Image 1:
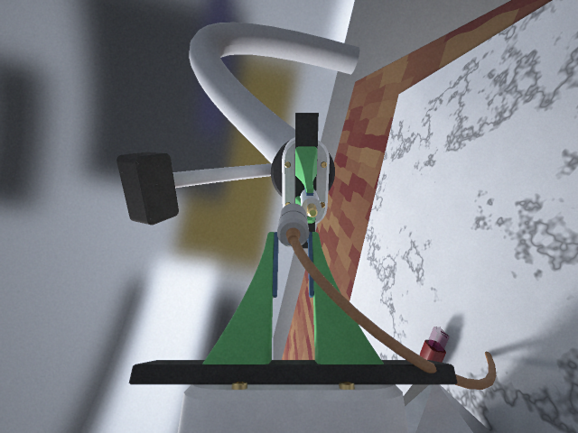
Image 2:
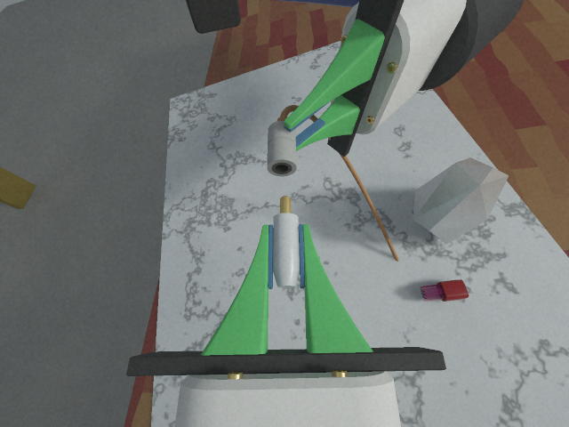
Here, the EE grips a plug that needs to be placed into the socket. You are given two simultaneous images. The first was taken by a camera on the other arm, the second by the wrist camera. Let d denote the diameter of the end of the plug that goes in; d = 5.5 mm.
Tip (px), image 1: [312, 213]
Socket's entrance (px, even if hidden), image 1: [293, 216]
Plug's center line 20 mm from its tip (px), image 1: [310, 203]
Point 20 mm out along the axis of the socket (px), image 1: [293, 205]
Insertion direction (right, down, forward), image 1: [0.00, 0.33, -0.94]
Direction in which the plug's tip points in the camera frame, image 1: [0.00, 0.33, -0.94]
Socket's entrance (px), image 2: [281, 168]
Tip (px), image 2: [285, 197]
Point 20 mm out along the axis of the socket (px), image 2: [282, 206]
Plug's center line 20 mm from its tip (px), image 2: [285, 235]
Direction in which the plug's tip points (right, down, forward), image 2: [-0.02, -0.92, 0.40]
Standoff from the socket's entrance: 9.8 mm
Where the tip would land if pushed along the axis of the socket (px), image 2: [285, 180]
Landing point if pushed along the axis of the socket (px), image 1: [314, 218]
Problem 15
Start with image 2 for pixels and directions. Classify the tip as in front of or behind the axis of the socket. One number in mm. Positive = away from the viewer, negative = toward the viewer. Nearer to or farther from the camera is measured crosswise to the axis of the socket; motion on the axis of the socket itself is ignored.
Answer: 11.0
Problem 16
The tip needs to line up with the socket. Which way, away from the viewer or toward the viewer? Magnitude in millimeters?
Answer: 11.0 mm toward
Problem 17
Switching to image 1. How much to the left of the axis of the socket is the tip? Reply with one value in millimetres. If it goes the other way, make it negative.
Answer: -10.7
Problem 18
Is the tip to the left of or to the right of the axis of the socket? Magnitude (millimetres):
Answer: 10.7 mm right
